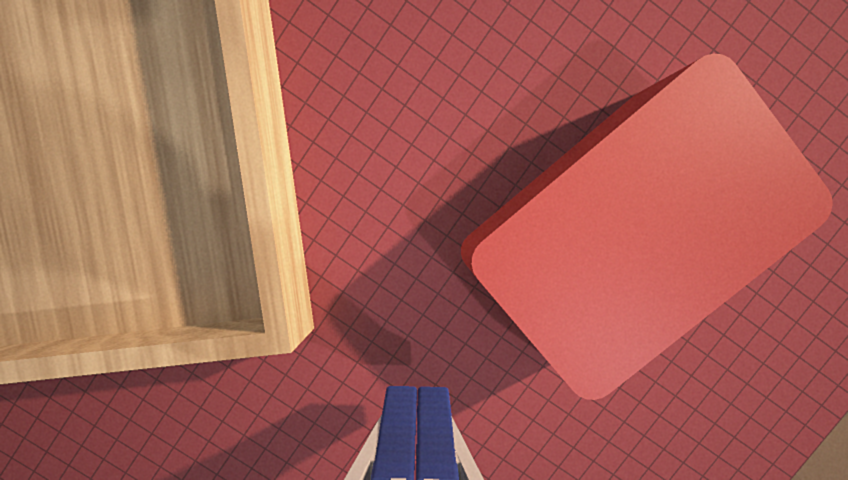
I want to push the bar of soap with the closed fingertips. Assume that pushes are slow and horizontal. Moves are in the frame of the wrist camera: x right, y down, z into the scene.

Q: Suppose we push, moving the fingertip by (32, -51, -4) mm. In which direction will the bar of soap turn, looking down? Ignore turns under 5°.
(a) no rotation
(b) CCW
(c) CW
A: c

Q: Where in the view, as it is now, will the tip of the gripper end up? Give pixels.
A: (523, 233)

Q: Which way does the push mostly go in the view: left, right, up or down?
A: up

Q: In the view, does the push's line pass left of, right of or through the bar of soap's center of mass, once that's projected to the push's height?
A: Left of it
